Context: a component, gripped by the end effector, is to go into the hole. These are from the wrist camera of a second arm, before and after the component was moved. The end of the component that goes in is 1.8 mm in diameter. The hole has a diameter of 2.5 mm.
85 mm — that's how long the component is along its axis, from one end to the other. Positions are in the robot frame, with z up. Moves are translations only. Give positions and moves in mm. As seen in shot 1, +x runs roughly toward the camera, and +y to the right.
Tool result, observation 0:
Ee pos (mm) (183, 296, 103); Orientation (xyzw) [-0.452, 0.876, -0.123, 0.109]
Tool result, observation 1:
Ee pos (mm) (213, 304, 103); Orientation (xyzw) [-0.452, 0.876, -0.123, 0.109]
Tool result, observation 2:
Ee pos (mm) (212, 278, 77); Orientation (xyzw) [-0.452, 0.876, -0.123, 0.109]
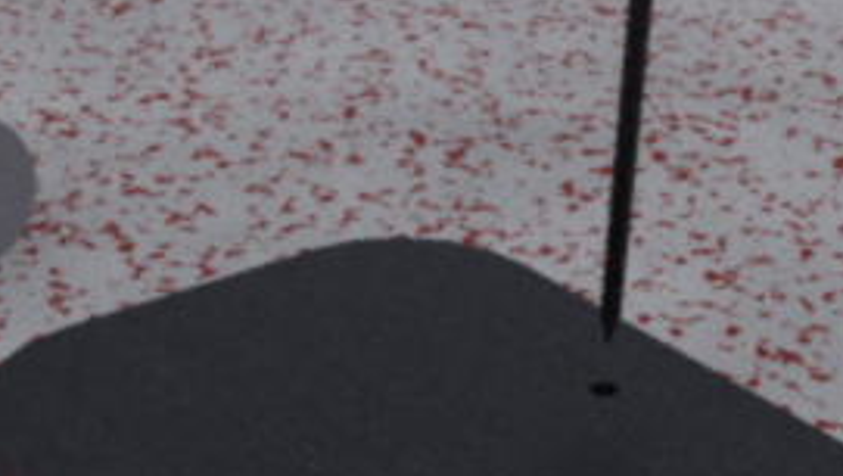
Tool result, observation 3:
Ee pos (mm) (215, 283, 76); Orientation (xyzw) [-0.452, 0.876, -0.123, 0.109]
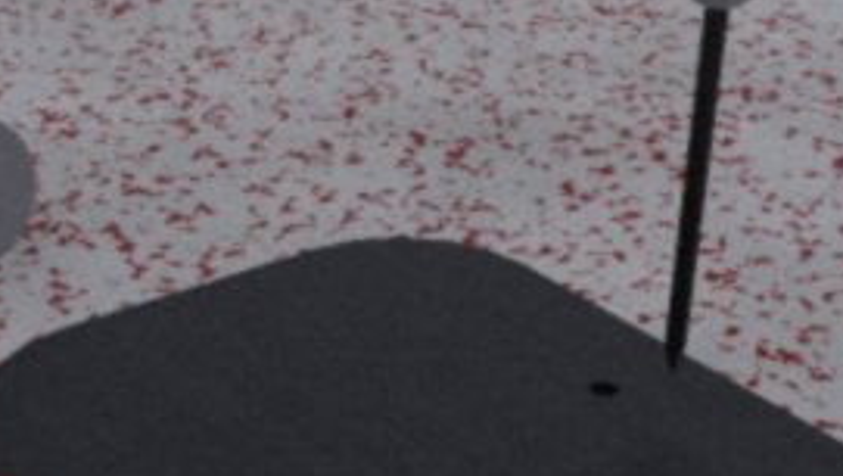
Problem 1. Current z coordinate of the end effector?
76

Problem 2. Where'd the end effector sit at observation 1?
(213, 304, 103)

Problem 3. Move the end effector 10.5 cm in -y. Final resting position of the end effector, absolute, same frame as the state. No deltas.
(215, 178, 76)

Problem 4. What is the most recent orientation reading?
[-0.452, 0.876, -0.123, 0.109]
